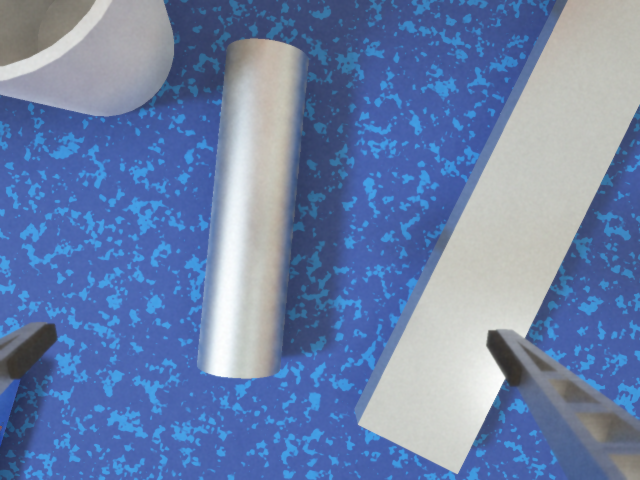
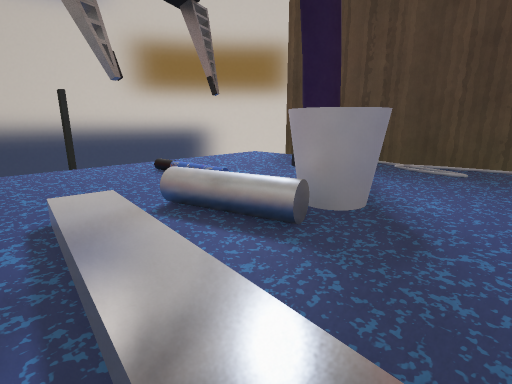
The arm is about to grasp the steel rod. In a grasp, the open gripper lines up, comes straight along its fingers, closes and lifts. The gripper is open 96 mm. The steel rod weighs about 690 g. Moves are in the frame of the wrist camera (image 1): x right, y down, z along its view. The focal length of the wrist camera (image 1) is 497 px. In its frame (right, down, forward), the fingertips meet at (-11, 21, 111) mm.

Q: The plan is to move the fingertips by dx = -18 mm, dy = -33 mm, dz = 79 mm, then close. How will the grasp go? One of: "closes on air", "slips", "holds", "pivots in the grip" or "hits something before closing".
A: holds

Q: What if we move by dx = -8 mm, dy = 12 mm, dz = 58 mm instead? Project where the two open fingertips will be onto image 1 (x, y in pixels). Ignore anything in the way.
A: (124, 335) and (406, 339)

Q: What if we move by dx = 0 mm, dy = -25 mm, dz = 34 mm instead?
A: (118, 222) and (447, 227)

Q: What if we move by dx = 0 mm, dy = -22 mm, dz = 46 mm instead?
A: (133, 234) and (438, 239)

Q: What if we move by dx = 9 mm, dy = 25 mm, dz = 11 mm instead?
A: (115, 425) and (506, 430)
